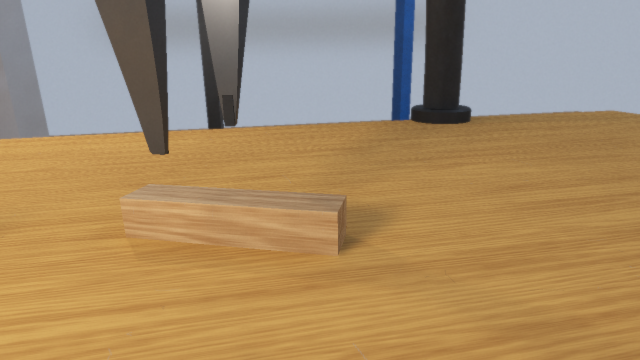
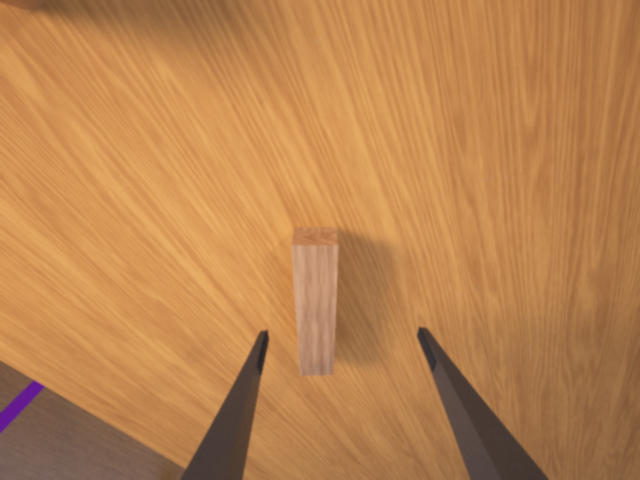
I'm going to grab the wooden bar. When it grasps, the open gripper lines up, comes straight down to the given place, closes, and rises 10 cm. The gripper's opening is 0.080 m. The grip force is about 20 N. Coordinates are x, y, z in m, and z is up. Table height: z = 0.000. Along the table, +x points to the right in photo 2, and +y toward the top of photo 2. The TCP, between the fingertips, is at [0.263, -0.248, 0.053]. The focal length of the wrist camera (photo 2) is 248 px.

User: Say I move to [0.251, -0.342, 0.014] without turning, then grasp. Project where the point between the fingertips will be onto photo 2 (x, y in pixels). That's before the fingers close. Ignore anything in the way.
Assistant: [319, 371]

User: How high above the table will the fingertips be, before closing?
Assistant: 0.014 m

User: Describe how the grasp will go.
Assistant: The fingers miss it, and close on air.

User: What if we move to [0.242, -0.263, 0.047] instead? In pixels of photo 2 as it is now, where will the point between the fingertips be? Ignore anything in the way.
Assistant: [304, 341]
